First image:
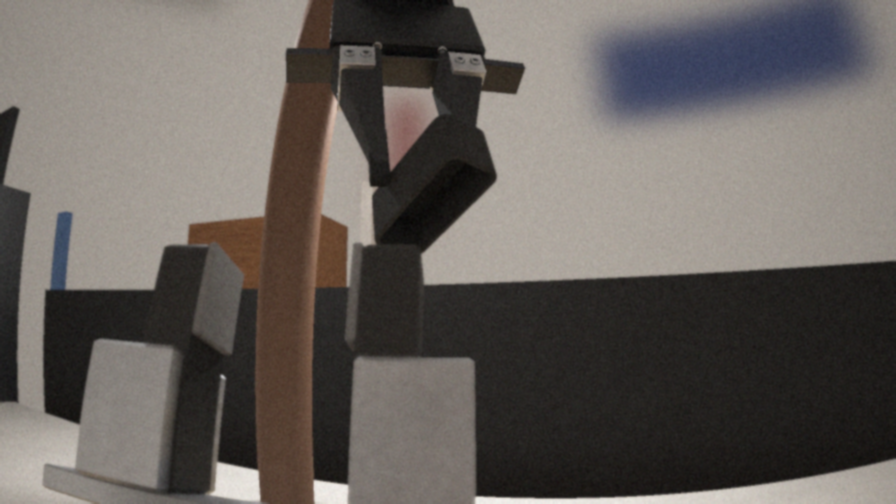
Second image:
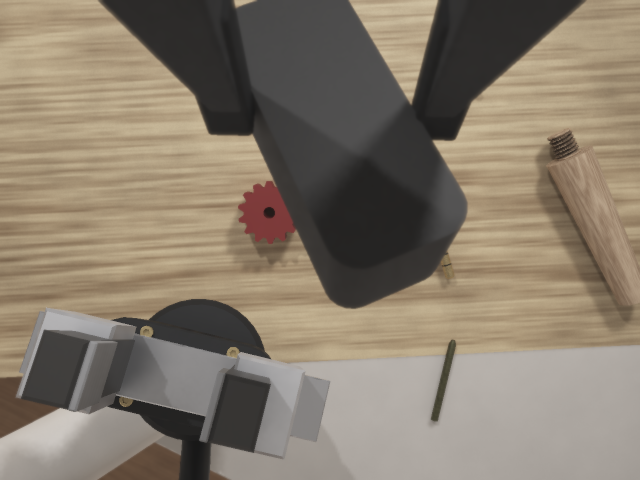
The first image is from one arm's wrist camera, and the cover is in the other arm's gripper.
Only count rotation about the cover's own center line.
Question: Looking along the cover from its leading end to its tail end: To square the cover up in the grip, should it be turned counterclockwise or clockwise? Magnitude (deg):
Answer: 25 degrees counterclockwise

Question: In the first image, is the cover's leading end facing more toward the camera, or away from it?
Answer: Toward

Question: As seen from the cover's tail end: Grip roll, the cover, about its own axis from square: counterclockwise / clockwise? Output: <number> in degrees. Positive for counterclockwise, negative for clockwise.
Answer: 25
